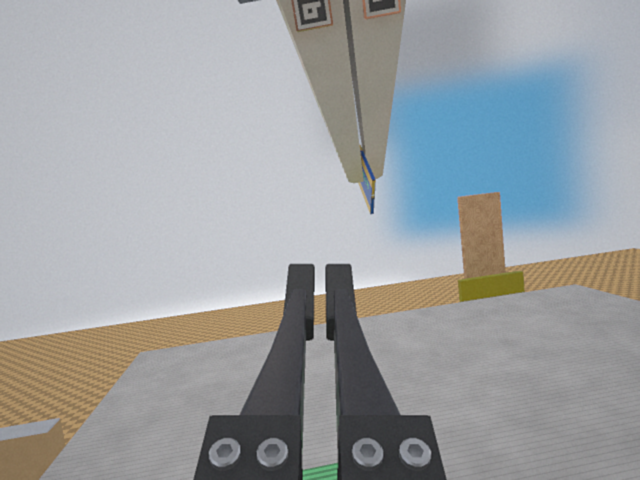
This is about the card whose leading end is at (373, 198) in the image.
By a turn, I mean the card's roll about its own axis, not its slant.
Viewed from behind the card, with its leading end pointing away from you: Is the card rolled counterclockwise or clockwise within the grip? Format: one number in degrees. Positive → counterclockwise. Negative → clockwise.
4
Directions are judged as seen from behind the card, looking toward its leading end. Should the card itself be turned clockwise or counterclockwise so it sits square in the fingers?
Clockwise
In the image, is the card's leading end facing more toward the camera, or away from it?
Toward
